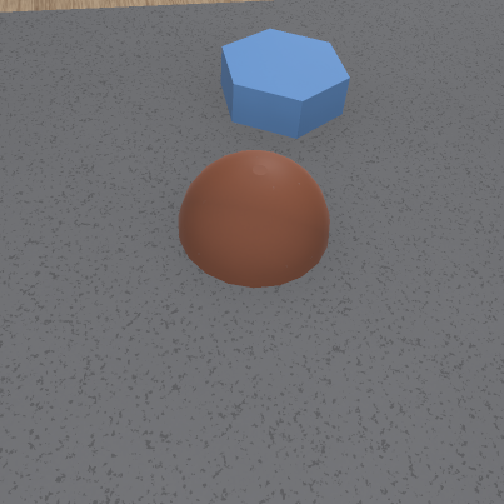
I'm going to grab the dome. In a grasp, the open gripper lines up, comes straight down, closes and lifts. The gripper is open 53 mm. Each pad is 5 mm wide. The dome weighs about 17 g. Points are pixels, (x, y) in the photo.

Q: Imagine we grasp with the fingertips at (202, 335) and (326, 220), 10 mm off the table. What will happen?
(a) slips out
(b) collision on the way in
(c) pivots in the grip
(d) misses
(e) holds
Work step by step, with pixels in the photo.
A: Way in: a finger hits the dome at (324, 213).
Answer: b
